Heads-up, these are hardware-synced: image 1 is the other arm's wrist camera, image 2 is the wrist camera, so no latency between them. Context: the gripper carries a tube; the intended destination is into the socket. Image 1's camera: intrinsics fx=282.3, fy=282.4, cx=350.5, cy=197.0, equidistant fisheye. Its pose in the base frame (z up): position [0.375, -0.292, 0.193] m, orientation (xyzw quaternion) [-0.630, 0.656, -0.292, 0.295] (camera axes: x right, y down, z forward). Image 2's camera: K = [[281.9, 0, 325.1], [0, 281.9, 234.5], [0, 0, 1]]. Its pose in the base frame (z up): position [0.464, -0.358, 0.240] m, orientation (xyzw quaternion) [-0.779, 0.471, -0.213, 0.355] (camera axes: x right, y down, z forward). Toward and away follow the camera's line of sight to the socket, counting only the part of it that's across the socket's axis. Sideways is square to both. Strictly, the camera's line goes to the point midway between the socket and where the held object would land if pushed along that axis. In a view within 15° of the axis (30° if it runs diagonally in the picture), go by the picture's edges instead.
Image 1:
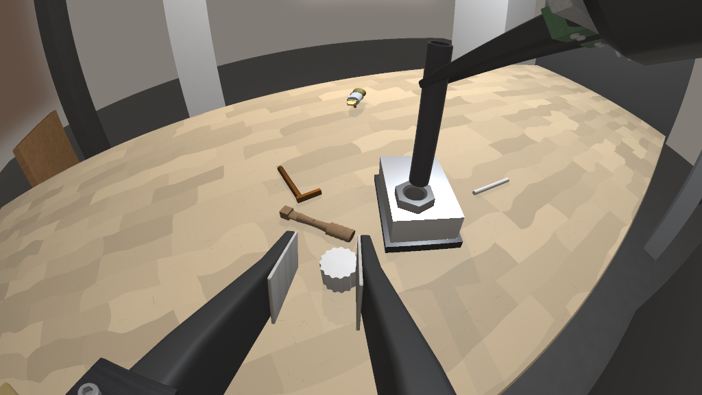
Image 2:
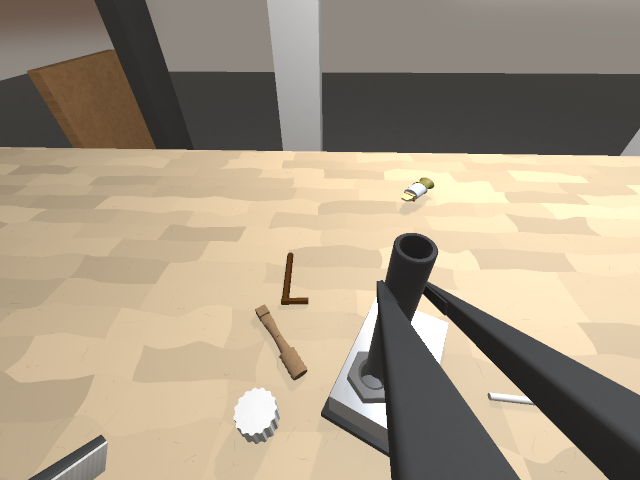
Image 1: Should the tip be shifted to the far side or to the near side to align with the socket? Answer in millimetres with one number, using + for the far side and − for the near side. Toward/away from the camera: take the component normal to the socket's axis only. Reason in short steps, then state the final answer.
Image 1: tip at (418, 180), socket at (415, 192)
Image 2: tip at (379, 365), socket at (374, 373)
Let g be the gap along the axis, d the offset away from image 1's camera, and s the offset to the right in image 1
s ≈ 1.5 mm
In image 1 it looks 9.9 mm out along the axis: 0.78 g + 0.63 d = 9.9
In image 2 it looks 5.4 mm out along the axis: 0.41 g + 0.83 d - 0.38 s = 5.4
Solving: g = 11.5 mm, d = 1.5 mm
Answer: -1.5
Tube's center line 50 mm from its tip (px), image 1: (428, 126)
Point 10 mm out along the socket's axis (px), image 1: (416, 182)
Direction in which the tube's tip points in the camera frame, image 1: [0.00, 0.74, 0.68]
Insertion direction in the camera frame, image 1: [0.02, 0.76, 0.66]
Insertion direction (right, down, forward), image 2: [0.00, 0.75, 0.66]
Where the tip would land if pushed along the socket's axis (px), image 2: (377, 373)
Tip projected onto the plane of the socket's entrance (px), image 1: (417, 191)
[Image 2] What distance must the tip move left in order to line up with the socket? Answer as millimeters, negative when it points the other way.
2.0
